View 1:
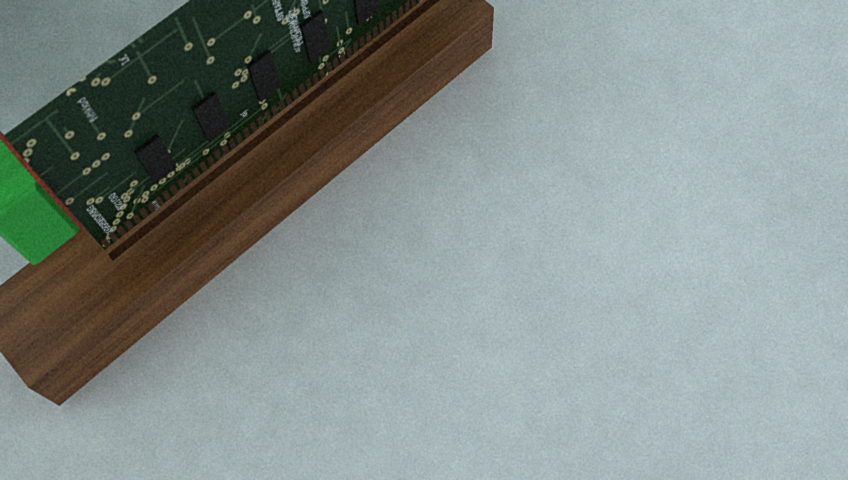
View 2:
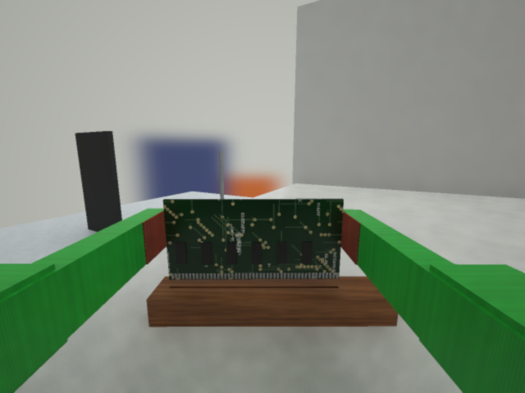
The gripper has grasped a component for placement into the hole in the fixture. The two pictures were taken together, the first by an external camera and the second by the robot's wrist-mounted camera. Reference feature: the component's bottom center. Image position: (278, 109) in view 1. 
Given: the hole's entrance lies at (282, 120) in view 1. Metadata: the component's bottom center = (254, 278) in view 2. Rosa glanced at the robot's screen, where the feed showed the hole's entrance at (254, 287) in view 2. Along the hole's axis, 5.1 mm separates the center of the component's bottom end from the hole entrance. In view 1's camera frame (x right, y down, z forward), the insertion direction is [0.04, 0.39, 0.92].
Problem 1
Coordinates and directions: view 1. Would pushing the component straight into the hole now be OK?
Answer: Yes. It's lined up and straight, so slide it straight in.
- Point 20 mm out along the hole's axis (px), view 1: (265, 71)
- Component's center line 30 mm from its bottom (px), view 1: (252, 28)
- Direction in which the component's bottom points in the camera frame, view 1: [0.04, 0.39, 0.92]
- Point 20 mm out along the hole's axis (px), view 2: (254, 254)
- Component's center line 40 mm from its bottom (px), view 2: (253, 211)
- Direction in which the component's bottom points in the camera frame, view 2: [0.00, 0.98, 0.17]
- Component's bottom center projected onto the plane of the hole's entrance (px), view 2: (254, 286)
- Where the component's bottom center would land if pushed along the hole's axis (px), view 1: (282, 121)
